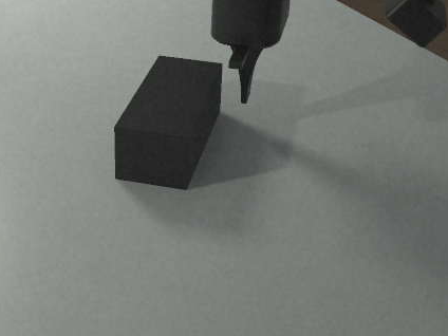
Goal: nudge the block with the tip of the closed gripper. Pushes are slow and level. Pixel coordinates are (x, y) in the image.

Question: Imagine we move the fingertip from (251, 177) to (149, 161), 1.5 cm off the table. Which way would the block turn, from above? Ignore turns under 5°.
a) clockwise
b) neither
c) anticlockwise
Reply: a
